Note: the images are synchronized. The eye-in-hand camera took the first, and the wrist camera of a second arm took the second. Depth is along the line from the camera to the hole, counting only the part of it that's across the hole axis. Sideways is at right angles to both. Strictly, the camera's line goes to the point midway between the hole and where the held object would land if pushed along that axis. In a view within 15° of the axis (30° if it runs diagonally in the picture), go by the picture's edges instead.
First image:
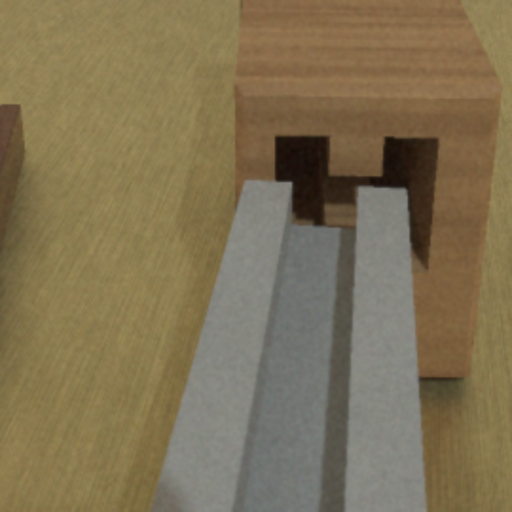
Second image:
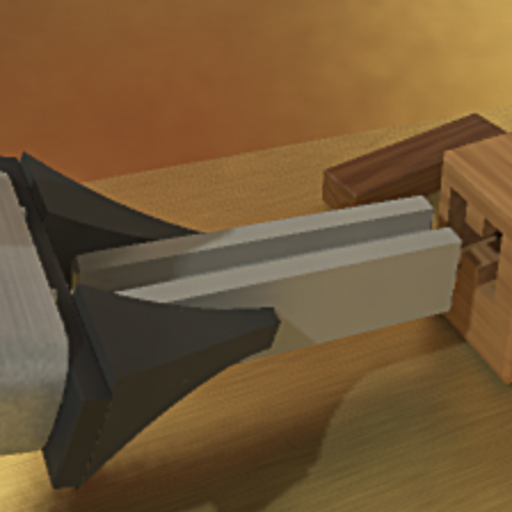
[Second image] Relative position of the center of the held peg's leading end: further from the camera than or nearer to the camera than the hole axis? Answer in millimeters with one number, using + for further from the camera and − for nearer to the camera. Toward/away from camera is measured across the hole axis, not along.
+5.9
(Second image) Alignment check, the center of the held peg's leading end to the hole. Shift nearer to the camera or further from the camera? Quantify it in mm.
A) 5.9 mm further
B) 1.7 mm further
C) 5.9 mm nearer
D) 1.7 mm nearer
C
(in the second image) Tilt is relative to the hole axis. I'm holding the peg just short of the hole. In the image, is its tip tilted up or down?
Down
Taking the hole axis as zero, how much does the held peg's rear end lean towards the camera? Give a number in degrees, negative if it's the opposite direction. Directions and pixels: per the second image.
-1
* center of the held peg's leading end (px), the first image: [324, 251]
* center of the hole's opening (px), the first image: [353, 206]
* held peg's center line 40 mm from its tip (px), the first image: [305, 433]
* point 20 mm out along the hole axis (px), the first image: [363, 283]
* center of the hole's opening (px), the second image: [471, 244]
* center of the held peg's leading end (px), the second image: [439, 251]
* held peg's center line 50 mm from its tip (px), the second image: [284, 283]
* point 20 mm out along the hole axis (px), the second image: [417, 265]
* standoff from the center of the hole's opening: 8.4 mm
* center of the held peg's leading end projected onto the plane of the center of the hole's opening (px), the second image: [461, 243]
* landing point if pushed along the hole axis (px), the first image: [321, 220]
